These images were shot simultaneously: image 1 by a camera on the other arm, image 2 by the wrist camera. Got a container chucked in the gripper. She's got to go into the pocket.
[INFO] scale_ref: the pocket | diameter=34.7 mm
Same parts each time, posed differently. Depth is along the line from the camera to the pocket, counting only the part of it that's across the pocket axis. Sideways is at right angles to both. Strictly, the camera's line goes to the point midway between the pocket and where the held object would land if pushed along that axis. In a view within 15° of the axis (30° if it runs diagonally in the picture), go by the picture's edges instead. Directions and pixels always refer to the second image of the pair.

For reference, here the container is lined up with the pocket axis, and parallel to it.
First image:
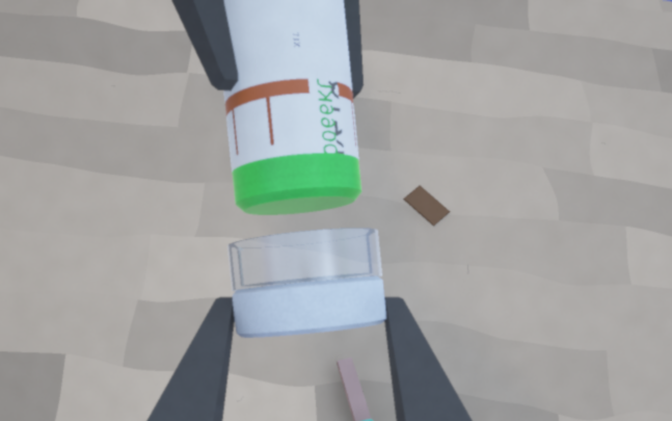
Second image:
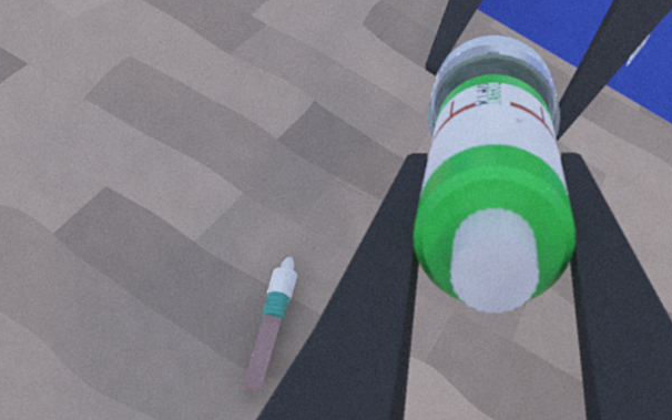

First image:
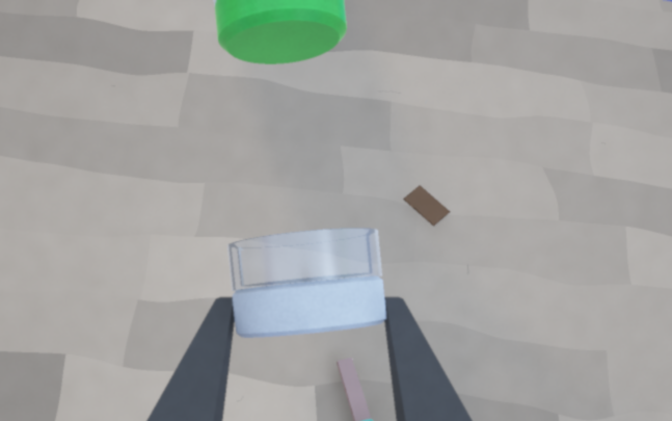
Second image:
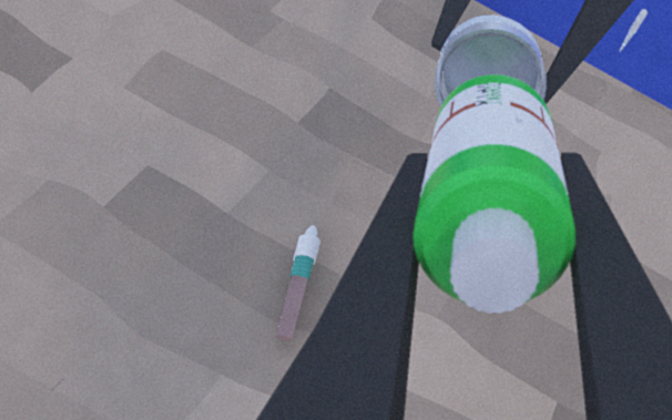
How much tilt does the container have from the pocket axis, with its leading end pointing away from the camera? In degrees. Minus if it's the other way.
0.0

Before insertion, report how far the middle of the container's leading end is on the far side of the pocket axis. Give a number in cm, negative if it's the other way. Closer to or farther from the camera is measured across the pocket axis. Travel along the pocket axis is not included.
-0.2
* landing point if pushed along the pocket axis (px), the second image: x=493, y=78
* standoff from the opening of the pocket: 5.0 cm

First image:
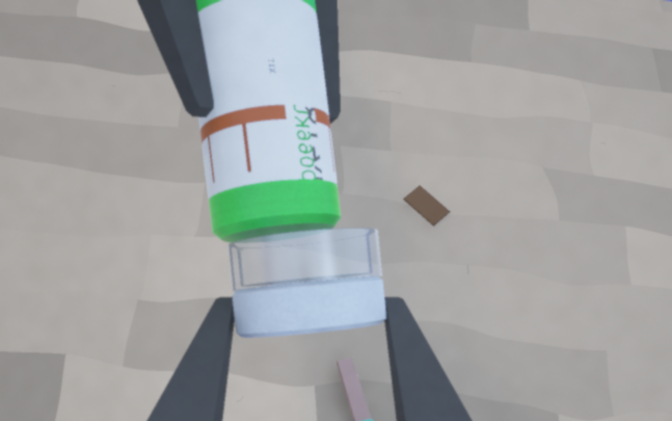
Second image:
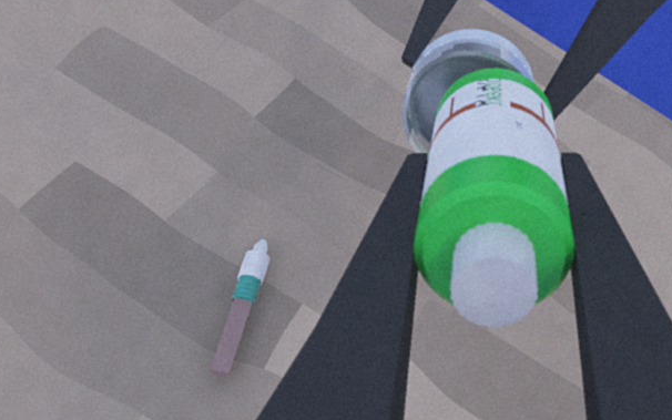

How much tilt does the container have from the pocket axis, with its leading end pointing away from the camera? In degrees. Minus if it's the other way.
-2.3

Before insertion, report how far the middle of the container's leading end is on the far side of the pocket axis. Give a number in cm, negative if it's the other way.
0.0
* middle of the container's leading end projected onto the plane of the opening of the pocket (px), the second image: x=494, y=118
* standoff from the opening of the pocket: 0.2 cm

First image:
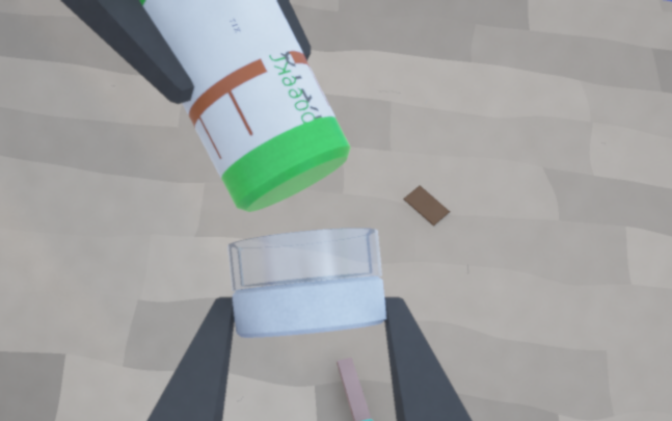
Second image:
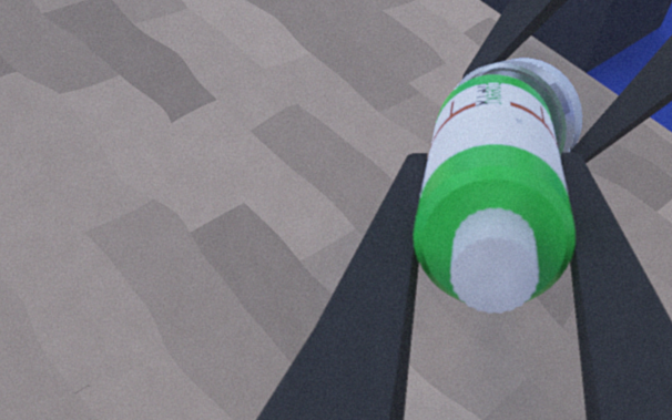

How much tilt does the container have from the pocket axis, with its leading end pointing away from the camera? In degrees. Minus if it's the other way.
11.6

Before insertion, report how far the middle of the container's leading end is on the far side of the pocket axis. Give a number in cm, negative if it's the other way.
-0.2
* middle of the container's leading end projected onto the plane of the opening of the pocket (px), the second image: x=508, y=121
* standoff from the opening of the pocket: 1.4 cm

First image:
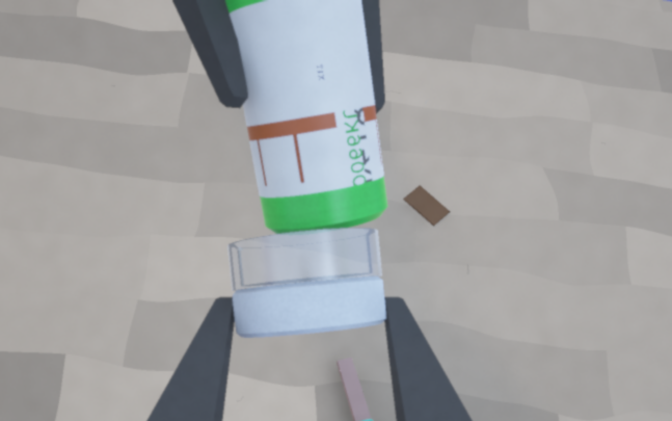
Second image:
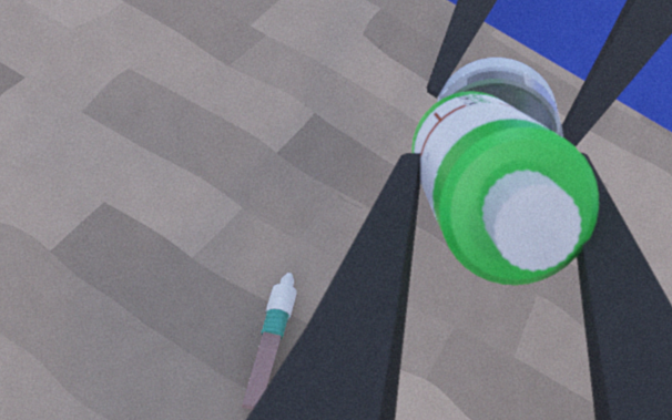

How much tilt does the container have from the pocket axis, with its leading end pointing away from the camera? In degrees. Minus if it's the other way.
11.5
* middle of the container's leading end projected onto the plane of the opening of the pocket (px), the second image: x=469, y=142
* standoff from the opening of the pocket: 0.4 cm
